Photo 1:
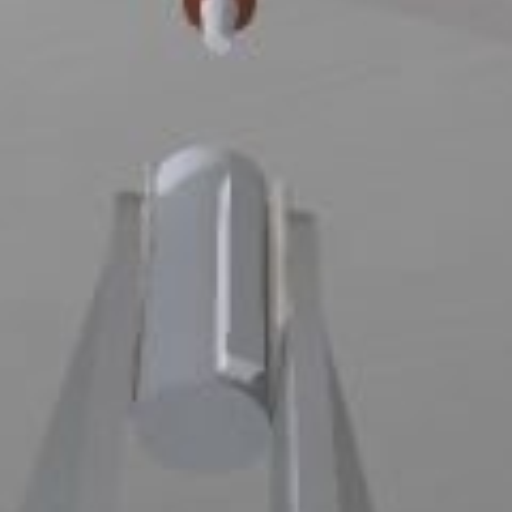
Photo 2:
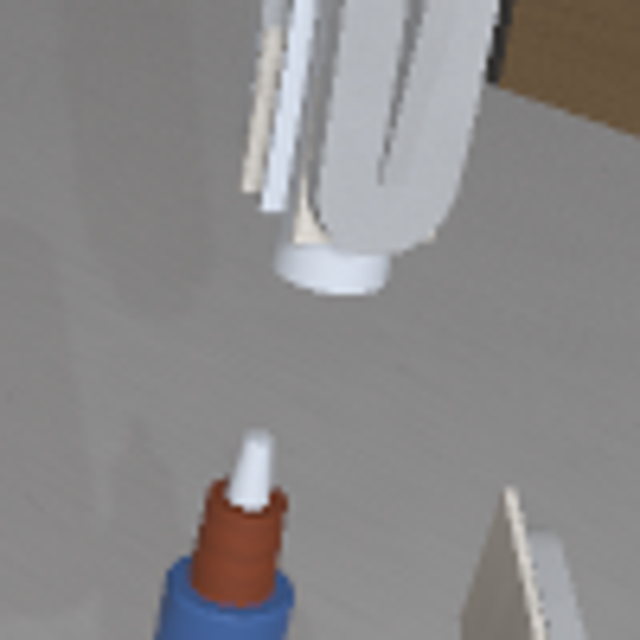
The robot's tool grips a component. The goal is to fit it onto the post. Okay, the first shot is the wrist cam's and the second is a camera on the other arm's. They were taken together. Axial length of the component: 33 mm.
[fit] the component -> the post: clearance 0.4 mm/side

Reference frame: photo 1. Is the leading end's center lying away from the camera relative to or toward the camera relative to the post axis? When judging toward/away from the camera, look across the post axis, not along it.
Away
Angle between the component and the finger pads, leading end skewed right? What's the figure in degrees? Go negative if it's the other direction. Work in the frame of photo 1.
0
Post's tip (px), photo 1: [218, 44]
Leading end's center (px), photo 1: [210, 188]
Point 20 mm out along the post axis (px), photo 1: [215, 152]
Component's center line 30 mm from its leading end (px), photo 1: [203, 407]
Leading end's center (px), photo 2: [328, 271]
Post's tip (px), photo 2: [259, 437]
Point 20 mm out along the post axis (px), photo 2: [288, 278]
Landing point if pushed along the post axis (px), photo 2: [297, 434]
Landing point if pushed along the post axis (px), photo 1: [214, 74]
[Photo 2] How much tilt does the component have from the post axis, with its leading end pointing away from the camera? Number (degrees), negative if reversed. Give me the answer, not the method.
0
